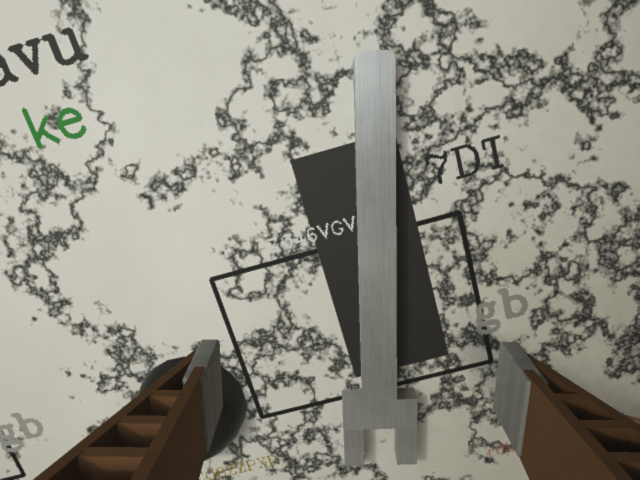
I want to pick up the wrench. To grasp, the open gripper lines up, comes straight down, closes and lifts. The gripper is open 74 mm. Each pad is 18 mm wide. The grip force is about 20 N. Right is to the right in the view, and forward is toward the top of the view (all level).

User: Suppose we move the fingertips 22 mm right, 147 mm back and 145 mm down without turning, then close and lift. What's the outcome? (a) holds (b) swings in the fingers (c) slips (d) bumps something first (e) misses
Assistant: b

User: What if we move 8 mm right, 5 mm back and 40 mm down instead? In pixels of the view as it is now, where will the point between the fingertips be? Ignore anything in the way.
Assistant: [373, 326]

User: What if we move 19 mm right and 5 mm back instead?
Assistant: [426, 390]

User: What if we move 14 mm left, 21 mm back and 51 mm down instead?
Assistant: [310, 351]

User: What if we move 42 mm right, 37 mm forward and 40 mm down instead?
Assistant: [483, 206]

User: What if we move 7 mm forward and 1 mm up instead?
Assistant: [359, 352]

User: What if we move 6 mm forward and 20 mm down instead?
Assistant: [354, 321]

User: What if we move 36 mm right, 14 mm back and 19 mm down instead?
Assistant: [469, 382]

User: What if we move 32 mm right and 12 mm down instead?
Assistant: [466, 353]
